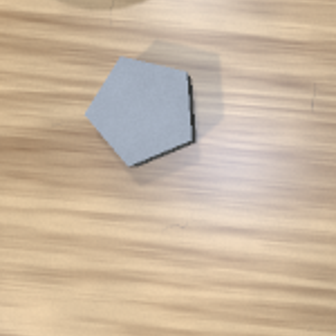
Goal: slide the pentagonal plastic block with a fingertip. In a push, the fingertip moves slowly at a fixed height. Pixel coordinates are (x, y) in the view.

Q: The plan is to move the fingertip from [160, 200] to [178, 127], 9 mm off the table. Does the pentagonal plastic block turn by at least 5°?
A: Yes
